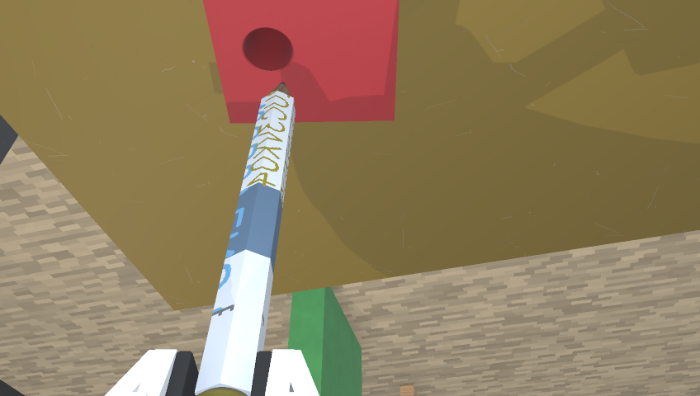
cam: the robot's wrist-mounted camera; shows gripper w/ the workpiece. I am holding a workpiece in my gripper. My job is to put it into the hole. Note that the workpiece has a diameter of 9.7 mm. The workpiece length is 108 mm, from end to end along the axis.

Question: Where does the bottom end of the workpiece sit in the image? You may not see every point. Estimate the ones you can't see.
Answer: (282, 83)
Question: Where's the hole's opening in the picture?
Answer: (268, 50)
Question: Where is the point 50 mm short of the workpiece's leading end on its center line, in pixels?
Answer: (261, 199)
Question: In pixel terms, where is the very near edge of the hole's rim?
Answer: (271, 29)
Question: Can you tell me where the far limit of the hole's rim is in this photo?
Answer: (265, 71)
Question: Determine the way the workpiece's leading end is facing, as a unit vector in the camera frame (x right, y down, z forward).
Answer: [0.00, -0.65, 0.76]
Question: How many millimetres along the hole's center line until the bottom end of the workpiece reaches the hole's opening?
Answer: 13 mm
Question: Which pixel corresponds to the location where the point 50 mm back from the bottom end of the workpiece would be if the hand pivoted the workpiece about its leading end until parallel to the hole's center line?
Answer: (263, 216)
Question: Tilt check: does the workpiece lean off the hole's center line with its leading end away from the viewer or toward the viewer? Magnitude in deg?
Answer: Away, 6°
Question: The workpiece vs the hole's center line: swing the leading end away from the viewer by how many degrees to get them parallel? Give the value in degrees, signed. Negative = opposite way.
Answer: -6
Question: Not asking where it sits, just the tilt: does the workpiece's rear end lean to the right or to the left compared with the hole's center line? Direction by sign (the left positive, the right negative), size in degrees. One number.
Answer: 1
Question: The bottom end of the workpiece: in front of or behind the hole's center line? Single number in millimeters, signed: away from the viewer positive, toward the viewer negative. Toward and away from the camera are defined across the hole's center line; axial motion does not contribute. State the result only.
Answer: 1
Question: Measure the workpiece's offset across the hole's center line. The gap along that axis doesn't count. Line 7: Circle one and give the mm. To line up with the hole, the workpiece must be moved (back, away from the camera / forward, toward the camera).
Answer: Forward, toward the camera, 1 mm
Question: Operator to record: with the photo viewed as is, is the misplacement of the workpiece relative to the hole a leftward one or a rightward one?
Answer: Rightward
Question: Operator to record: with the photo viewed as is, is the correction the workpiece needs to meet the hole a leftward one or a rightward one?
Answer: Leftward
